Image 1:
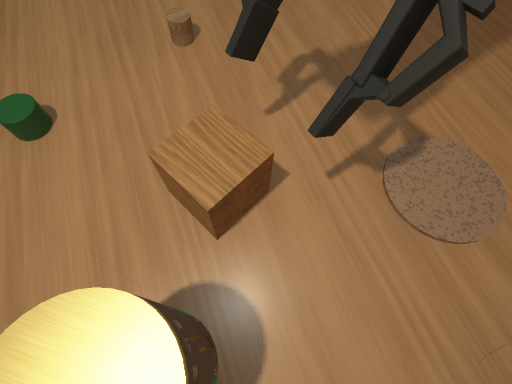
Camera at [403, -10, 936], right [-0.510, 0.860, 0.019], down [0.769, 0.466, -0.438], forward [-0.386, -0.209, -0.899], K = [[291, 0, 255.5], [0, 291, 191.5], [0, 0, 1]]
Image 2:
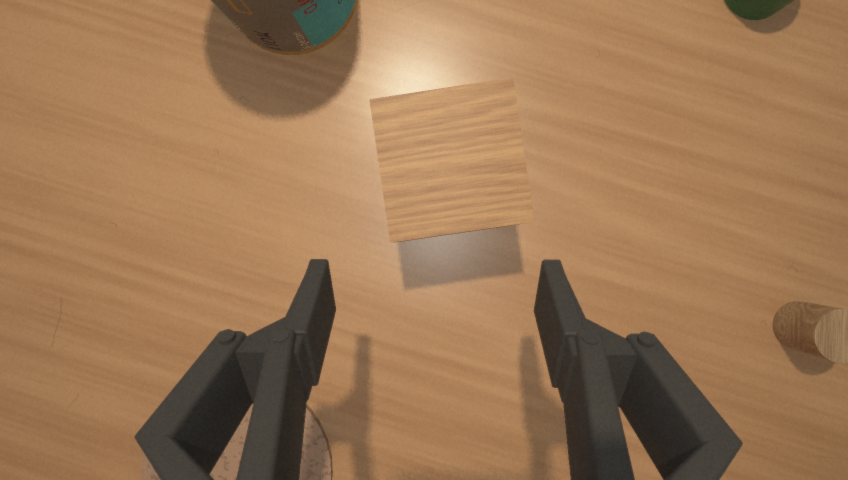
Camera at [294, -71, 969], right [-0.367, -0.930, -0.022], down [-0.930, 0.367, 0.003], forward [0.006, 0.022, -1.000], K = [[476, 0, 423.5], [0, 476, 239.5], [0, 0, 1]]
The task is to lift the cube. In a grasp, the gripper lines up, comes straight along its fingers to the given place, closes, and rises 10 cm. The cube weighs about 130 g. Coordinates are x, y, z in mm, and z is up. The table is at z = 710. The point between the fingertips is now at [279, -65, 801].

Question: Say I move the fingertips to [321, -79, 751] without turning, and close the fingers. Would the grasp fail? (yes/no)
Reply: yes

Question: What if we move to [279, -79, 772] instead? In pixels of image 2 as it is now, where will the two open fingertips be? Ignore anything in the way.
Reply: [380, 265] and [555, 266]

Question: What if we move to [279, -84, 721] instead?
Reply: [400, 256] and [539, 256]
